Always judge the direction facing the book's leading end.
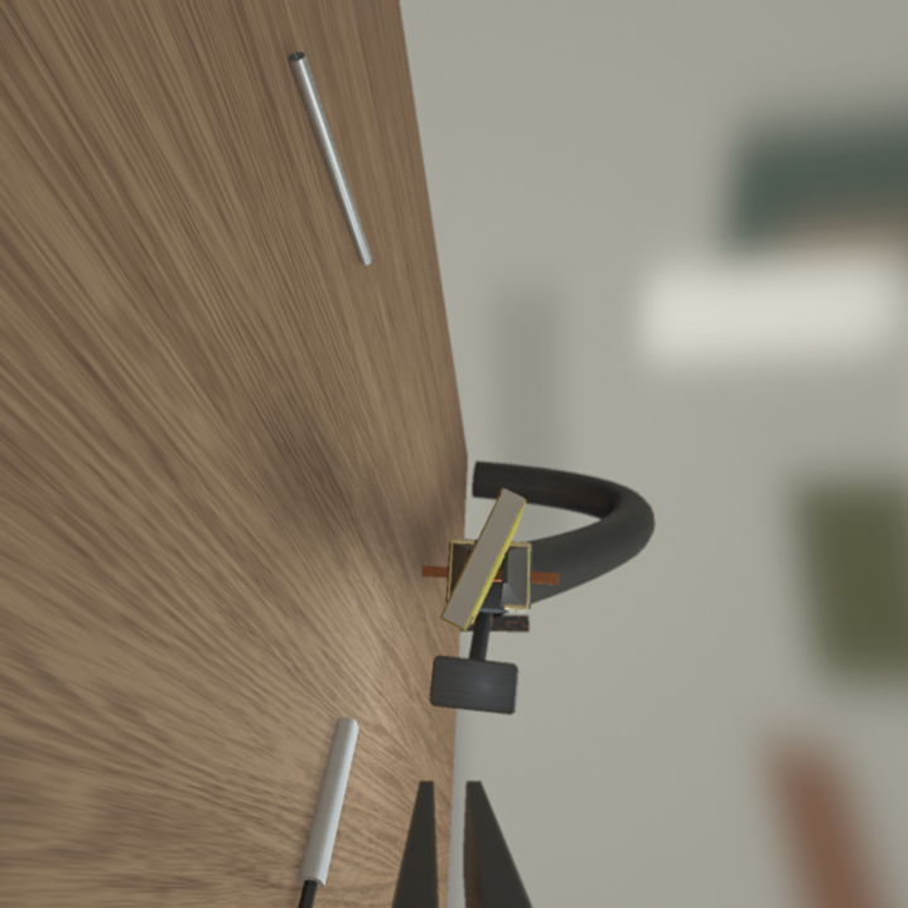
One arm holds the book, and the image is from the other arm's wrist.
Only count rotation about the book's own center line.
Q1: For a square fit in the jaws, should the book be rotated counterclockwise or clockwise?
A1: counterclockwise
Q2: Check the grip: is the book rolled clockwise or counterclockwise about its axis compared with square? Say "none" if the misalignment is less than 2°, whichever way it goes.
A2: clockwise
